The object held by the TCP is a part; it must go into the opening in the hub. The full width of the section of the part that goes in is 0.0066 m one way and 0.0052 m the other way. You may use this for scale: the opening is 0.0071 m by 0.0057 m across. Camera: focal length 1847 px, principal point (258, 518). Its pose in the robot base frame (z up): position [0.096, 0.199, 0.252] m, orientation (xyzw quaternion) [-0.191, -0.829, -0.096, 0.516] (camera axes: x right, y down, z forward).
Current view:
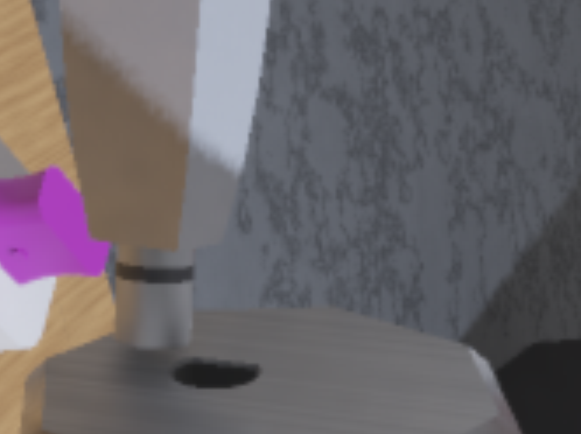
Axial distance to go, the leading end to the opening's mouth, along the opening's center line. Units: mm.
1 mm
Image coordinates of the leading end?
(152, 341)
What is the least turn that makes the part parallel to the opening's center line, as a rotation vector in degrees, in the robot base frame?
[-1, 2, 10]
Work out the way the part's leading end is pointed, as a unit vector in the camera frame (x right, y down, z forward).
[-0.06, 0.96, 0.28]
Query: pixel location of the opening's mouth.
(214, 371)
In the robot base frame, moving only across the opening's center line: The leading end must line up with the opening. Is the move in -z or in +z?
+z
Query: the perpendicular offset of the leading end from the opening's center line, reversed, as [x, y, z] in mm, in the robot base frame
[1.9, 1.5, 6.5]
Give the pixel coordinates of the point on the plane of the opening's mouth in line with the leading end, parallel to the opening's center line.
(152, 352)
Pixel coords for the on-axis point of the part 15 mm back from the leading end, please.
(159, 163)
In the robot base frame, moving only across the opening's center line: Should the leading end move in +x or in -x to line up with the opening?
+x
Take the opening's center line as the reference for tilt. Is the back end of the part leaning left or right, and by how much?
Right, 4°
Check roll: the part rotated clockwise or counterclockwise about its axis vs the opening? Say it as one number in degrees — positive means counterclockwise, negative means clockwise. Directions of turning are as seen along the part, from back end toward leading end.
-10
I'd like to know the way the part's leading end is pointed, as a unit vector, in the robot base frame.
[0.19, 0.96, -0.21]
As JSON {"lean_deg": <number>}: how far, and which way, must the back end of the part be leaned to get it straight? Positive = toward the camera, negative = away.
{"lean_deg": 10}
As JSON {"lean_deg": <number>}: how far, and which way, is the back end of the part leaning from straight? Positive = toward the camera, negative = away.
{"lean_deg": -10}
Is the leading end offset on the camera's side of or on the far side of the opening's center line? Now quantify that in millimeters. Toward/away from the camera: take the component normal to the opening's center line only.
5 mm to the far side
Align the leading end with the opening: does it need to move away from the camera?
No
